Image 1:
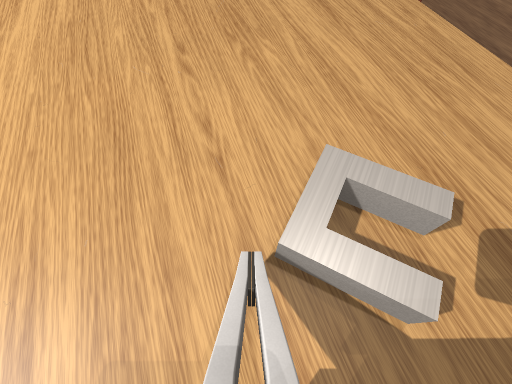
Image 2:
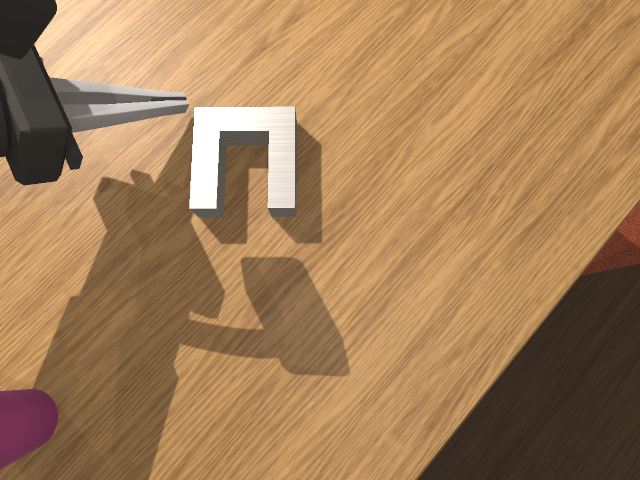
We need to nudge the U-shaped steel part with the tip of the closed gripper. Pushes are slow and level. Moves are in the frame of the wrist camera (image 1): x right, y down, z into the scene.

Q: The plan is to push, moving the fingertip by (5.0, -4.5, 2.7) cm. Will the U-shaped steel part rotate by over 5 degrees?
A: Yes

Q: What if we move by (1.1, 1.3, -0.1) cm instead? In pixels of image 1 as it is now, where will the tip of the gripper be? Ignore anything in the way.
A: (270, 283)

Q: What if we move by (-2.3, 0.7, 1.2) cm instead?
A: (214, 265)
